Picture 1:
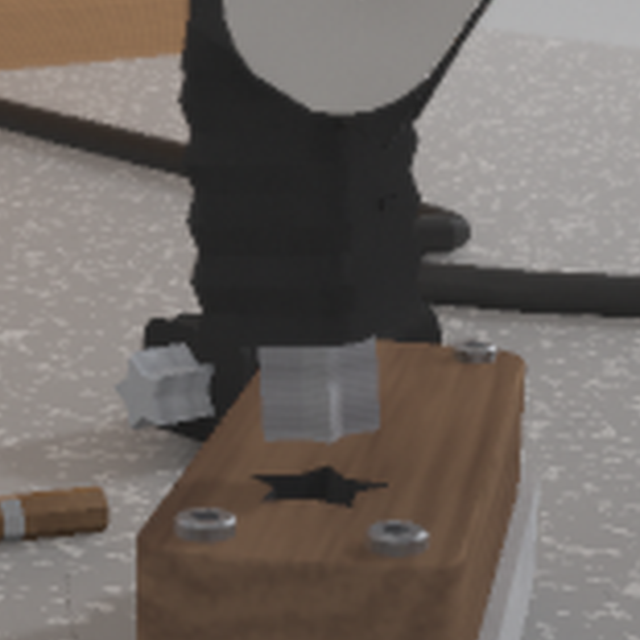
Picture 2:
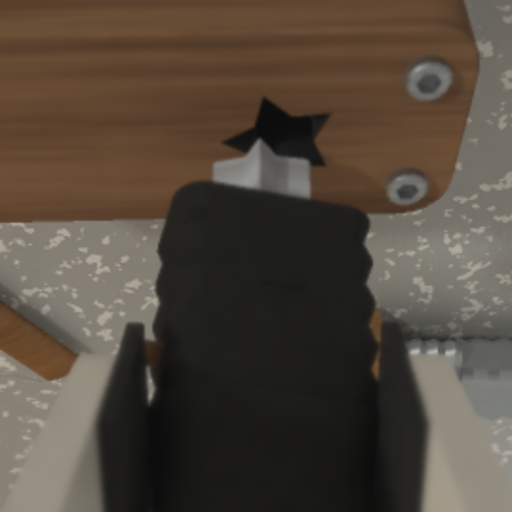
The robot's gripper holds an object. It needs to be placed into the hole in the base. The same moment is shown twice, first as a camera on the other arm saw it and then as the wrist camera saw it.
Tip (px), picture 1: (317, 432)
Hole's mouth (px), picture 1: (316, 486)
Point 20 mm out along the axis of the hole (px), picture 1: (322, 251)
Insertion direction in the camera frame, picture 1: [-0.03, 0.93, 0.37]
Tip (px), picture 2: (261, 170)
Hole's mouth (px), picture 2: (280, 141)
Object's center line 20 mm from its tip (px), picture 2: (261, 329)
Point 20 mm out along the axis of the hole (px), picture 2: (293, 283)
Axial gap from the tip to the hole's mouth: 0.41 cm
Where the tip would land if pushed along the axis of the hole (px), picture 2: (259, 144)
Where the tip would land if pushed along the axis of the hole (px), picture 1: (316, 478)
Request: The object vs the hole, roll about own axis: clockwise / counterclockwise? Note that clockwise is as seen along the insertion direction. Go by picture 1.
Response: Clockwise
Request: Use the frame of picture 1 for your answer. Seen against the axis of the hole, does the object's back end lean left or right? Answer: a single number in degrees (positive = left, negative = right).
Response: +4
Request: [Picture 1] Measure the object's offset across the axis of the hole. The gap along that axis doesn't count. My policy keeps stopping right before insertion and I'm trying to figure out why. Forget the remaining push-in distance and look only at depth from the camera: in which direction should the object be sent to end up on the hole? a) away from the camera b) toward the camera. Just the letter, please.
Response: b
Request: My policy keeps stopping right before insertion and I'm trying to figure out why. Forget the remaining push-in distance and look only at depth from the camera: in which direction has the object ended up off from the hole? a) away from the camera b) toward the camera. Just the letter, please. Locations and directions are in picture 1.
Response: a
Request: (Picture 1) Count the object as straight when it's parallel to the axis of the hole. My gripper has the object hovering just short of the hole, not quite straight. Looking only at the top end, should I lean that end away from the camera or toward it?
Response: Toward the camera.
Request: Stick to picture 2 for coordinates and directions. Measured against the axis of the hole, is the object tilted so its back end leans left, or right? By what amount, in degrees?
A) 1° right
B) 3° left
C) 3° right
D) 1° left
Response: B
